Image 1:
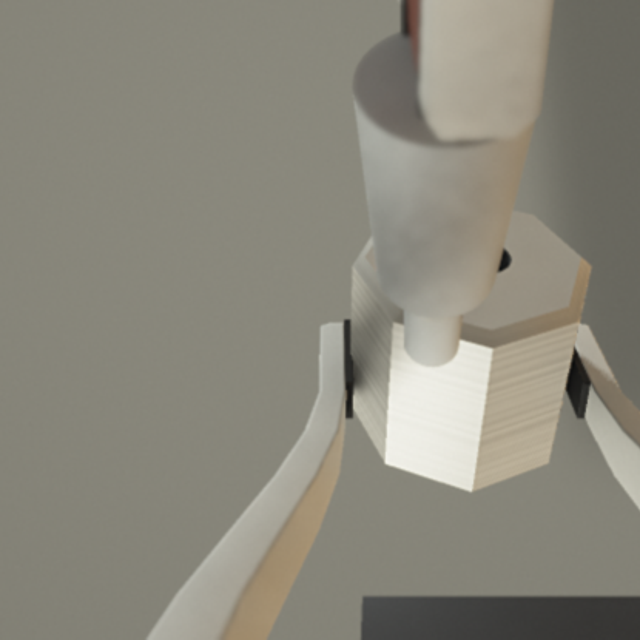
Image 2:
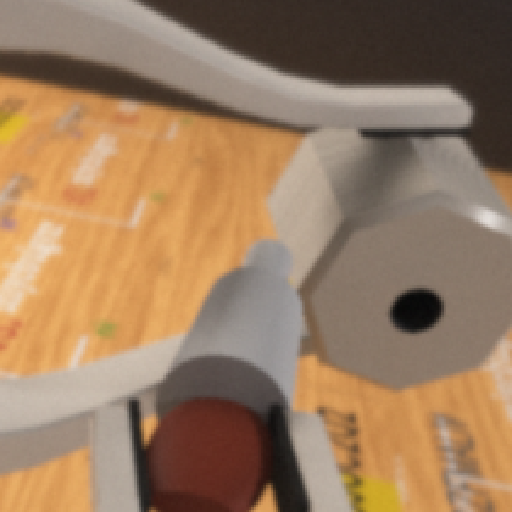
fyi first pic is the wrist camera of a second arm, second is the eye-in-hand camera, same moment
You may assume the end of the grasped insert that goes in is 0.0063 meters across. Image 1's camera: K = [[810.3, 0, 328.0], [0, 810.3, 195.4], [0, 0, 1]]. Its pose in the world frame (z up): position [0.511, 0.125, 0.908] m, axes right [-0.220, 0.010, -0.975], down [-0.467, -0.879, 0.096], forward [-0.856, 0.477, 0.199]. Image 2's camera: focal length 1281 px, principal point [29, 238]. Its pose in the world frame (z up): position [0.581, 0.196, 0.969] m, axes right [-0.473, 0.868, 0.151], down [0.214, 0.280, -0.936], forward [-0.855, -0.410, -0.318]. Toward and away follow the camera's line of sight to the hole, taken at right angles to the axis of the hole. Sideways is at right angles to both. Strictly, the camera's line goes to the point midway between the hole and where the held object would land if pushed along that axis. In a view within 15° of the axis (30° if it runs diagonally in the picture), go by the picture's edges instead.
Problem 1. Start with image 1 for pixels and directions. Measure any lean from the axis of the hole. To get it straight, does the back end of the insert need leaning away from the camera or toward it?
Away from the camera
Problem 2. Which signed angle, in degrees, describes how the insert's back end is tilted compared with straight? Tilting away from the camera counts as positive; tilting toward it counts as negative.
-17°
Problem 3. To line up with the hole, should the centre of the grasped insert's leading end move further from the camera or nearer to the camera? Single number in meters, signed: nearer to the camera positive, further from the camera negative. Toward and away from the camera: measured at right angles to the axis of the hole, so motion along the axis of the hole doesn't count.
-0.0243
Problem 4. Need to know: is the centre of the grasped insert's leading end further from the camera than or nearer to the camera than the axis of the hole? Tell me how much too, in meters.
0.0243 m nearer
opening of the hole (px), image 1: [484, 257]
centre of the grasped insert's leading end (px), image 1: [431, 344]
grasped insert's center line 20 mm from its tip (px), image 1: [437, 235]
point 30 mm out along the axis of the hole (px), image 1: [509, 57]
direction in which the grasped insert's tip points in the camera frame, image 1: [0.07, 0.66, 0.75]
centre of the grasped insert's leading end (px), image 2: [269, 259]
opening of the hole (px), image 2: [416, 311]
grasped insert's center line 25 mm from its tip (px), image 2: [241, 349]
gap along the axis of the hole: 0.0045 m
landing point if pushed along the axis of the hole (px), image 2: [264, 242]
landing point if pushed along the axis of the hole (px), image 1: [428, 372]
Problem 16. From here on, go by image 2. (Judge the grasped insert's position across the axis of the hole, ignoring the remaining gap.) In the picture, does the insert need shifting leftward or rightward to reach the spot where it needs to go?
It needs shifting rightward.
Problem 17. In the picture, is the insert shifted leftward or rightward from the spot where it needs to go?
It's shifted leftward.
